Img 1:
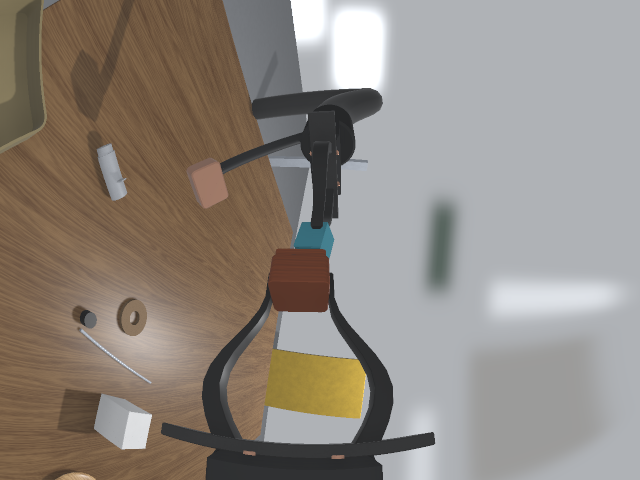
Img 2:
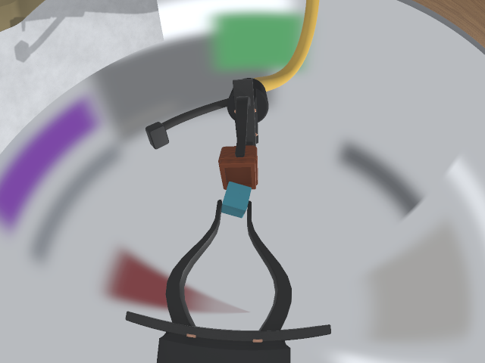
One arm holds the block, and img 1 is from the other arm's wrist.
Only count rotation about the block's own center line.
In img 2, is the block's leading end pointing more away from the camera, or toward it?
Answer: away

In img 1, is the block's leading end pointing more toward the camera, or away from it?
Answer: toward

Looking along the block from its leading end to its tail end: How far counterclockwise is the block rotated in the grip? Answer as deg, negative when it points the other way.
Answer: 10
